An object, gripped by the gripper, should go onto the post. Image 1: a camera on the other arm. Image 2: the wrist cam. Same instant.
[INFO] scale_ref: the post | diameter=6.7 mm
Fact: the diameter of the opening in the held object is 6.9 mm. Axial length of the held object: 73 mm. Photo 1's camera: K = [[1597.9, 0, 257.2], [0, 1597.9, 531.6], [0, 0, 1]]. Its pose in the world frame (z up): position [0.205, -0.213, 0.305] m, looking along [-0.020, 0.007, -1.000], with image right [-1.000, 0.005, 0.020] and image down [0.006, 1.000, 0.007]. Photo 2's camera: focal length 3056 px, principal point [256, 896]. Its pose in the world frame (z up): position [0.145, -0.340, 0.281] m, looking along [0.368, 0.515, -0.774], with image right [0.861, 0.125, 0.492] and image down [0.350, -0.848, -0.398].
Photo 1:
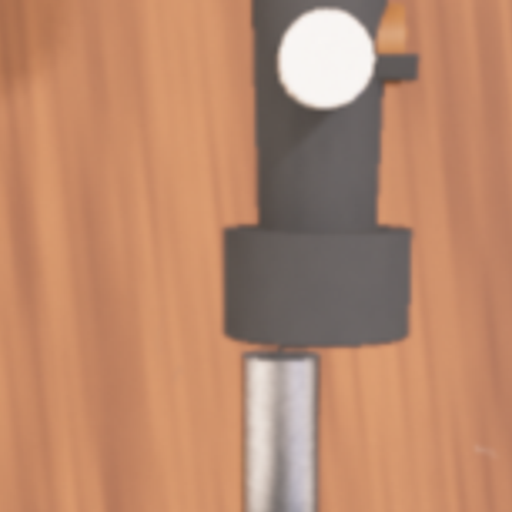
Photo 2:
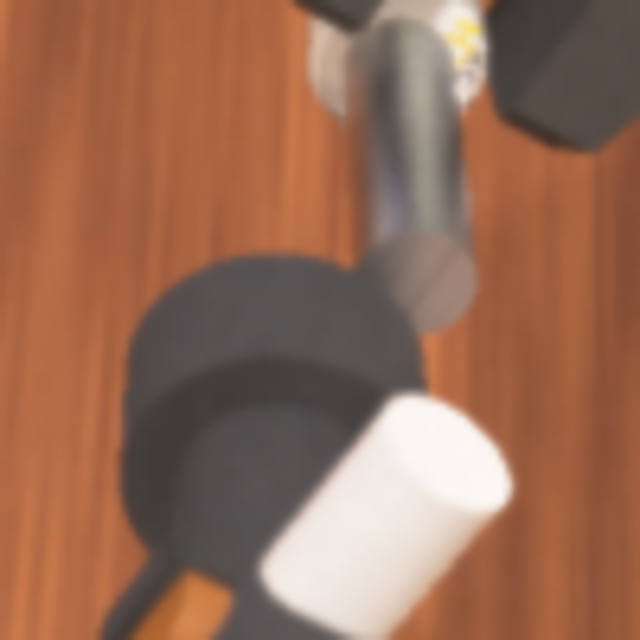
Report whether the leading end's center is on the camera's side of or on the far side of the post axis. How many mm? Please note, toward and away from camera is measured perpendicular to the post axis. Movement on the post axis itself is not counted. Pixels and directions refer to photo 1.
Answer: 8.9 mm to the far side
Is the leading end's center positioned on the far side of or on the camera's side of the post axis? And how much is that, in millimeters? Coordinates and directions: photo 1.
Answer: 8.9 mm to the far side
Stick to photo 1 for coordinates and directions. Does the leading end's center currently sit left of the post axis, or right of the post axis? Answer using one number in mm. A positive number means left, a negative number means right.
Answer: -3.0
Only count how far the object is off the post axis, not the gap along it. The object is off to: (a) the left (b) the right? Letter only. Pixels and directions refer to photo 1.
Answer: b
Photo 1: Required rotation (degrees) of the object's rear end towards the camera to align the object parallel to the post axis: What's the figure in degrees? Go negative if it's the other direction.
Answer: 1
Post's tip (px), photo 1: [280, 355]
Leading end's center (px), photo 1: [316, 336]
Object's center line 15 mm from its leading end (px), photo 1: [318, 161]
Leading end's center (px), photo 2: [275, 376]
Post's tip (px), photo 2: [414, 283]
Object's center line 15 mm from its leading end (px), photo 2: [275, 553]
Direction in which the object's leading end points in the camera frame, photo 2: [0.00, -0.73, 0.69]
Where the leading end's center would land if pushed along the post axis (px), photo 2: [275, 372]
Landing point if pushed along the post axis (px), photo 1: [316, 339]
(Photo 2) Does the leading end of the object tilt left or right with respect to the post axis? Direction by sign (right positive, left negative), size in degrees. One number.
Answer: 1
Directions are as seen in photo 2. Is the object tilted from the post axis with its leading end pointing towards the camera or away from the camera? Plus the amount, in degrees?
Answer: 1° towards
